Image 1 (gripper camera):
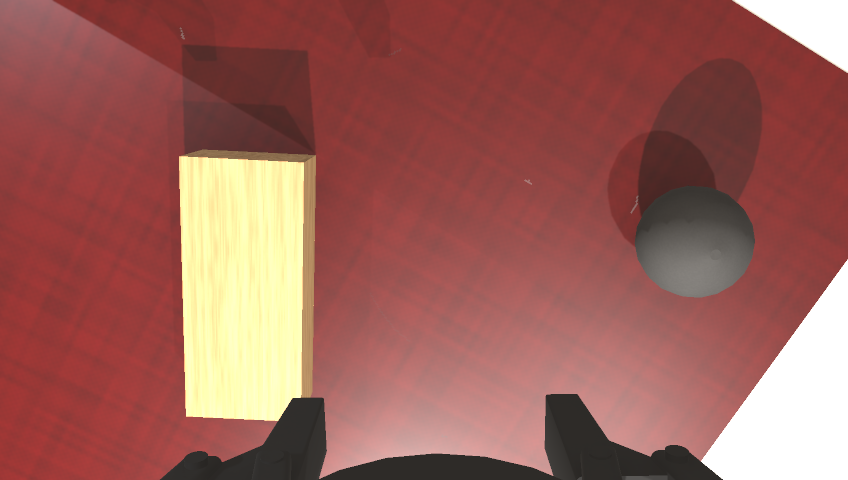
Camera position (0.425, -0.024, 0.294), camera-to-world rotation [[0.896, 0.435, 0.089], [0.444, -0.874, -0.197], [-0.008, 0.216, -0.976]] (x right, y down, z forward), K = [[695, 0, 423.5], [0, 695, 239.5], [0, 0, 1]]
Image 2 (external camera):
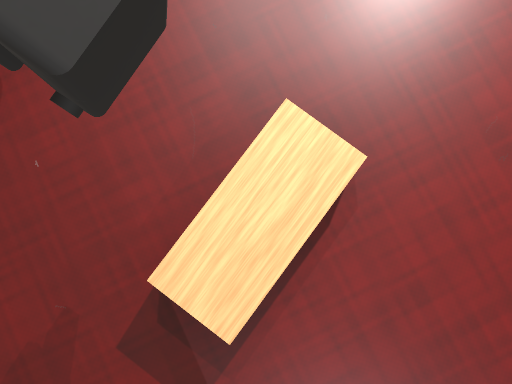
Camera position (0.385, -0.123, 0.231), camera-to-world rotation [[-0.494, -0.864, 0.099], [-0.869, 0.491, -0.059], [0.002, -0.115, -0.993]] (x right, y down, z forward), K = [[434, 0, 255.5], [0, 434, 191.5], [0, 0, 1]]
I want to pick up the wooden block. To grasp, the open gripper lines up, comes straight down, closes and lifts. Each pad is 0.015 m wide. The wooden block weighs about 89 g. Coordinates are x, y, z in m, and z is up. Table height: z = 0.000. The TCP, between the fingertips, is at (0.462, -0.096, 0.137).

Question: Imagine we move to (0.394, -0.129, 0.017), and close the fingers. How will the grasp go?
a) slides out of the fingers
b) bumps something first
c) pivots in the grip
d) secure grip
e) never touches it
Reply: d
